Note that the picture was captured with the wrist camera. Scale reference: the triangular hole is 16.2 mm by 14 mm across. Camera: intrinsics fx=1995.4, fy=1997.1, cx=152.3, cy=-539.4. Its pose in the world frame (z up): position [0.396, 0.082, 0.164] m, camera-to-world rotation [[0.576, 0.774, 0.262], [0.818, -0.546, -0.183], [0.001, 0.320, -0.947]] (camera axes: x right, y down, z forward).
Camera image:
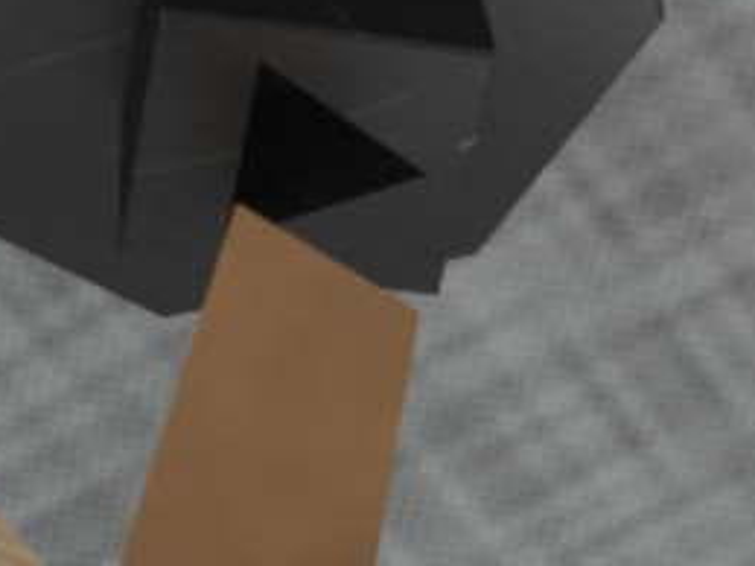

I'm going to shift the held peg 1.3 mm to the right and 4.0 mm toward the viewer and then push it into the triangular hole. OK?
No. Tilt the held peg's rear end 14 deg to the right and 3 deg away from the viewer, pivoting on its tip. Twist it 12 deg clockwise, as seen from its rear end. Then make that move, and push it straight in.
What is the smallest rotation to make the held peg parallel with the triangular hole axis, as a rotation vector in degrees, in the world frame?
[-11, 10, 0]
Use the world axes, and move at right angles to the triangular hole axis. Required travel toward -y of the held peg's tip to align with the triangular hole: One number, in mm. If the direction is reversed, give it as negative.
-3.0
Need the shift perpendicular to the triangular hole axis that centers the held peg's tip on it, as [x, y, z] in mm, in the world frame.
[-2.9, 3.0, 0.0]
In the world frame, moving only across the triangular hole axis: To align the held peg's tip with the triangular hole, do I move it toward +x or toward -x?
-x
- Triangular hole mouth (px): (304,159)
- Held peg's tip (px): (300,298)
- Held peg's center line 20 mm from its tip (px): (243,519)
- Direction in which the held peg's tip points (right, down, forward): [0.24, -0.28, 0.93]
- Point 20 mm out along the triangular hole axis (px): (326,362)
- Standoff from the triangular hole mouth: 9.6 mm
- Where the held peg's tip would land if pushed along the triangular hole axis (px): (291,205)
